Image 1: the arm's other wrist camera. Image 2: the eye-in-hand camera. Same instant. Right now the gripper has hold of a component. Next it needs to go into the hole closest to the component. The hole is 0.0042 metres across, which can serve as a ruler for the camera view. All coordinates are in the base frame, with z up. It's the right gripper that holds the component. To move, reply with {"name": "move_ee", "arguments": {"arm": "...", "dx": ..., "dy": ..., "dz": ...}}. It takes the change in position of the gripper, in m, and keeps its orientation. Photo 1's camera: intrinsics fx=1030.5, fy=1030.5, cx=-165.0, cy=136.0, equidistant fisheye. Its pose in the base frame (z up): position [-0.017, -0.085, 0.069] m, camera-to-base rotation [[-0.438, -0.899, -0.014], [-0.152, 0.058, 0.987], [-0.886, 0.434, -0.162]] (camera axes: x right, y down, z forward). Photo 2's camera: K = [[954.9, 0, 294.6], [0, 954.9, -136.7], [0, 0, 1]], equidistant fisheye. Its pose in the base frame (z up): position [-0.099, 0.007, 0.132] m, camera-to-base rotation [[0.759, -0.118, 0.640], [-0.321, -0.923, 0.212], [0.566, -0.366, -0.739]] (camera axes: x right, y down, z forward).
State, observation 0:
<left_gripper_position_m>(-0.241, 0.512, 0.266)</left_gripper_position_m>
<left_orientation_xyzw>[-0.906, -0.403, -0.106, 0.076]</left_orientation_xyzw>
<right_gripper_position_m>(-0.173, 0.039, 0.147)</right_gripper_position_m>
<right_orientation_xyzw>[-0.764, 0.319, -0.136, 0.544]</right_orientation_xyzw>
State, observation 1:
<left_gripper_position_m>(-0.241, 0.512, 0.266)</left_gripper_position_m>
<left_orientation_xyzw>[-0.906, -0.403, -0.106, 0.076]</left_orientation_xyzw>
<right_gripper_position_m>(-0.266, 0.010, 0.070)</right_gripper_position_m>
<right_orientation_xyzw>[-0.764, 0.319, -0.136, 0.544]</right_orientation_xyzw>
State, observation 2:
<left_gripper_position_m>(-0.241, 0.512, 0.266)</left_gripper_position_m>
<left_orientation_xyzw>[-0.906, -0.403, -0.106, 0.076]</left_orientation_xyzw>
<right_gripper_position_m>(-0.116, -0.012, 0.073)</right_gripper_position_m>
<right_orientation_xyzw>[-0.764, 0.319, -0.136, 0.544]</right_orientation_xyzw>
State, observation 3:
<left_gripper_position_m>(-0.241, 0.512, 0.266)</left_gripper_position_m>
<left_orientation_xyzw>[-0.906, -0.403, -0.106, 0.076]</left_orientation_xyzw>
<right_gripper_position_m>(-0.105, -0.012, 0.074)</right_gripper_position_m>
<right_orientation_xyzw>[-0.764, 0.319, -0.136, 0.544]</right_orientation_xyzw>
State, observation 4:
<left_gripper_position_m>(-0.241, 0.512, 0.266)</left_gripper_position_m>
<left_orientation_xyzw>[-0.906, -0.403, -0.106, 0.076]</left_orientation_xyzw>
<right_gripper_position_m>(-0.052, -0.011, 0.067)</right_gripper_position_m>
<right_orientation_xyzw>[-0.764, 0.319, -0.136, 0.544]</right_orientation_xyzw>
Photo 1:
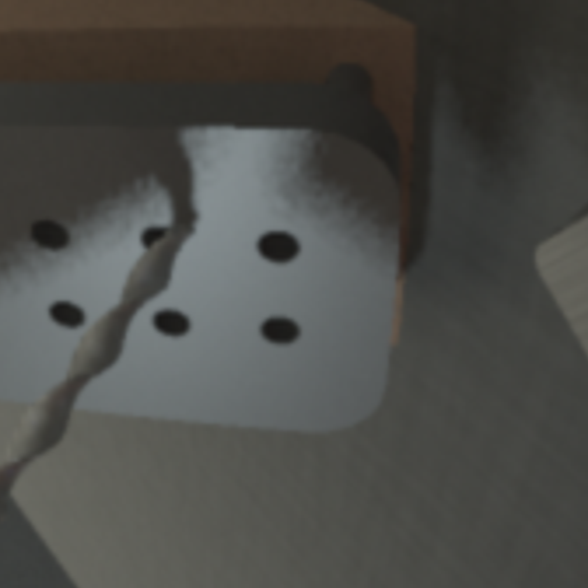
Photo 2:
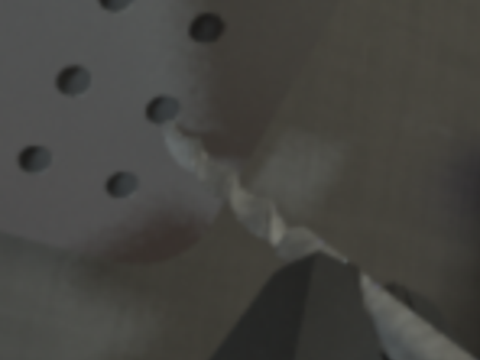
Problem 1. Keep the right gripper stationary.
{"name": "move_ee", "arguments": {"arm": "right", "dx": 0.000, "dy": 0.000, "dz": 0.000}}
